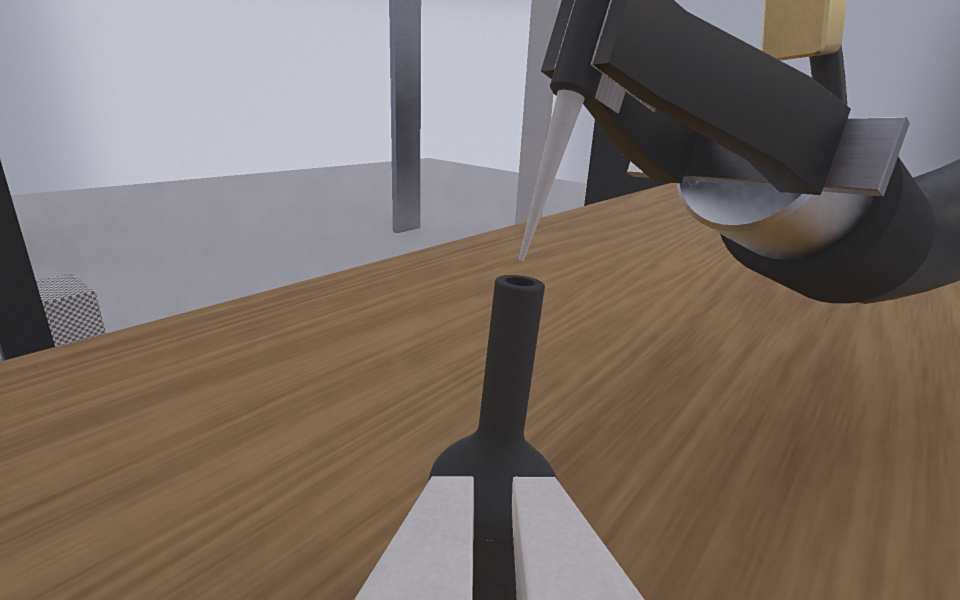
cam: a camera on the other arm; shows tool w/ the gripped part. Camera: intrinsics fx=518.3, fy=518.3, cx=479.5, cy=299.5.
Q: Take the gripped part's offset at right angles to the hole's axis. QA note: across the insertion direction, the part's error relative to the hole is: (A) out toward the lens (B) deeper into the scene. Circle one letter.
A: B
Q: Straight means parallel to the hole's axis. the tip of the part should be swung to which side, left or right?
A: right
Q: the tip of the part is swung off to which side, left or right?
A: left
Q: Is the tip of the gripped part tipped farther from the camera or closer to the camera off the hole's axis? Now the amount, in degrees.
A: Closer, 14°
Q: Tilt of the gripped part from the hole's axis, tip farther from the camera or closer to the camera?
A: Closer
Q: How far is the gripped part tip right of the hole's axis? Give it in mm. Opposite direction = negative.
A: -0.5
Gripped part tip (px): [520, 260]
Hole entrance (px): [520, 281]
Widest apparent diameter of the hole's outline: 30 px
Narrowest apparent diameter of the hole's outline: 8 px
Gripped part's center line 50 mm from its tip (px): [578, 71]
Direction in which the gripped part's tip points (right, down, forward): [-0.29, 0.95, 0.09]
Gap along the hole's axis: 5.2 mm
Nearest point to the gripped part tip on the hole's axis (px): [522, 262]
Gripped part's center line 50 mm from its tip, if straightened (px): [547, 52]
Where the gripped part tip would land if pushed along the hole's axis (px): [518, 279]
